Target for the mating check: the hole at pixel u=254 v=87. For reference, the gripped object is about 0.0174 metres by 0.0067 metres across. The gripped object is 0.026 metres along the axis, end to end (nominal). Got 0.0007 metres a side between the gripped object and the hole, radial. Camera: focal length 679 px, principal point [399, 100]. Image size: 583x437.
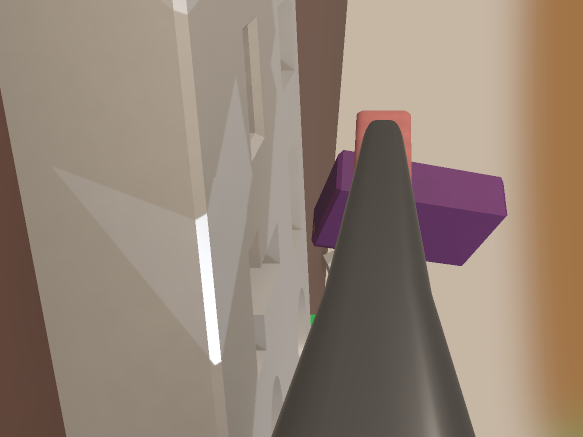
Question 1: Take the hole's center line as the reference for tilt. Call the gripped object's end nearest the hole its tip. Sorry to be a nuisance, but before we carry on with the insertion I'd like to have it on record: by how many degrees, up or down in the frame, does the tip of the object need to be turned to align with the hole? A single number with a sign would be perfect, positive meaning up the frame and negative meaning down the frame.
-10°

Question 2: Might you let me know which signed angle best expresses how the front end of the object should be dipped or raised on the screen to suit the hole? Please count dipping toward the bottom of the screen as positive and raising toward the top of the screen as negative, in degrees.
+10°

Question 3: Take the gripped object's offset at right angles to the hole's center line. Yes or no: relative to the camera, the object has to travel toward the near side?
No

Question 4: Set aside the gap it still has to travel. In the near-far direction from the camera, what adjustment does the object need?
Move it farther from the camera.

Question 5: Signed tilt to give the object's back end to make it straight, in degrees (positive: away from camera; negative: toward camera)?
-15°

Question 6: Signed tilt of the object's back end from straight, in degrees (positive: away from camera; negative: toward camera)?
+15°

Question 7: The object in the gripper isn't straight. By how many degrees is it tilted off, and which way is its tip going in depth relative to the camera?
15°, tip toward the camera

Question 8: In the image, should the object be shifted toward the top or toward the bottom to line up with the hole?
Toward the top

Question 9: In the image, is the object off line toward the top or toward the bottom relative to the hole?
Toward the bottom

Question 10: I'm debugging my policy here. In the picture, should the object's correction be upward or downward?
Upward
